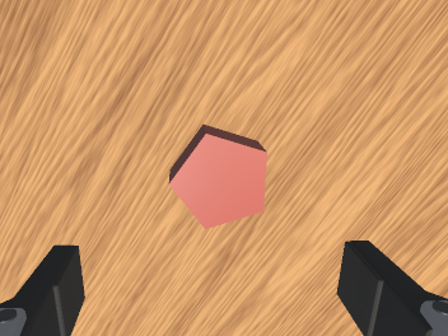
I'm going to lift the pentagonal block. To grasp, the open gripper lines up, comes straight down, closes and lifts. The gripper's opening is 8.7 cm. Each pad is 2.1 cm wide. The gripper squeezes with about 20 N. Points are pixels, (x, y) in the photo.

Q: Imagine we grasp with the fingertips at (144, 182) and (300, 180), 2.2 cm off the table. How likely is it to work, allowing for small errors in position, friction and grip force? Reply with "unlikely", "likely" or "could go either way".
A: likely
